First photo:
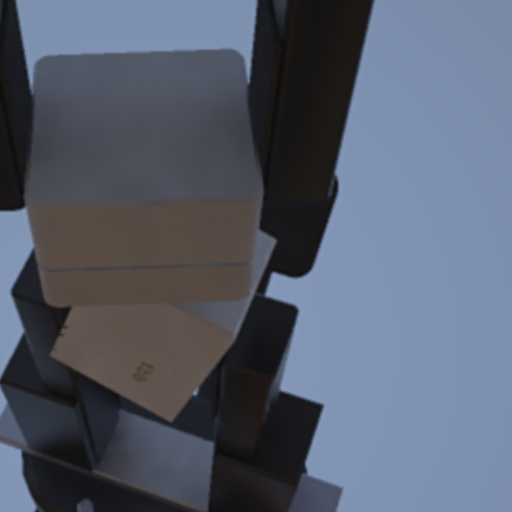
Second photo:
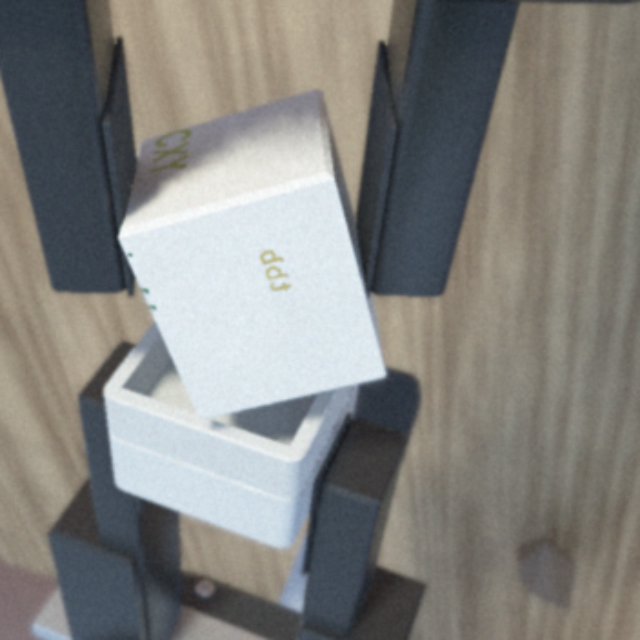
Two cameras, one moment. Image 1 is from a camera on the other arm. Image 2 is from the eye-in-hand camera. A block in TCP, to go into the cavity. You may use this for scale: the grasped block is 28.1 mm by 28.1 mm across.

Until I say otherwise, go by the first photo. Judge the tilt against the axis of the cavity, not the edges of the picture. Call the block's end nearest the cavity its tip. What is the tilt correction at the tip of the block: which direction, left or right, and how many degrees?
Left, 20°
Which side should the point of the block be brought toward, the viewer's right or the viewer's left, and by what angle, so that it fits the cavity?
The viewer's left, 20°
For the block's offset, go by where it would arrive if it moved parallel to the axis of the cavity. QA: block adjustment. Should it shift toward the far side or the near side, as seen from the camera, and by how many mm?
Near side, 0.8 mm
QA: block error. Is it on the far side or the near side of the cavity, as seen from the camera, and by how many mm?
Far side, 0.8 mm
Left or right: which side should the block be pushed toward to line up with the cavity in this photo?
left
